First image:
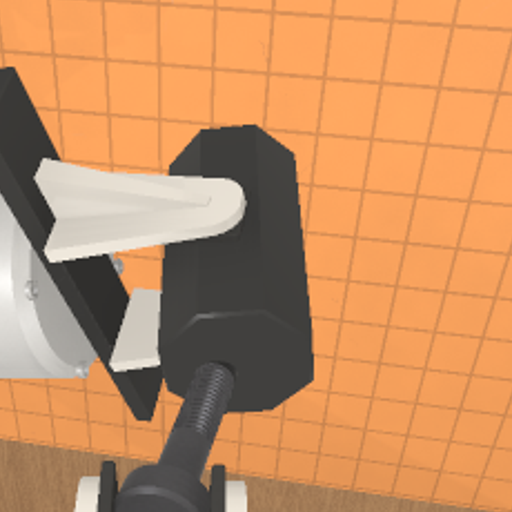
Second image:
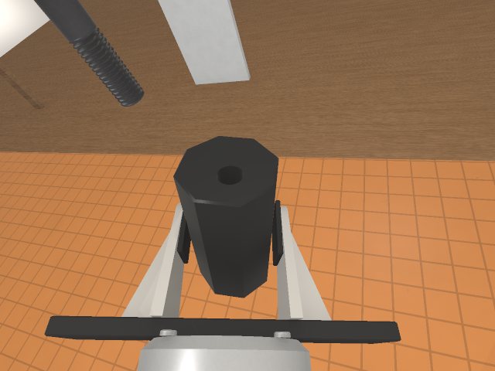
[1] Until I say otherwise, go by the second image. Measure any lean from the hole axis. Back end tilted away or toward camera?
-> toward

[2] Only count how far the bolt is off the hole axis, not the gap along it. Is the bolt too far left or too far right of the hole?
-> left

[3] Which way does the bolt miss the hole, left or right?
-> left

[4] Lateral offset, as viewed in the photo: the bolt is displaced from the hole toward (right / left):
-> Left

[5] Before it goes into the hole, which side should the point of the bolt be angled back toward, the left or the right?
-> It should be angled back toward the left.

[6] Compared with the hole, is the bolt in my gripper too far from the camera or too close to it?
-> It's too far from the camera.
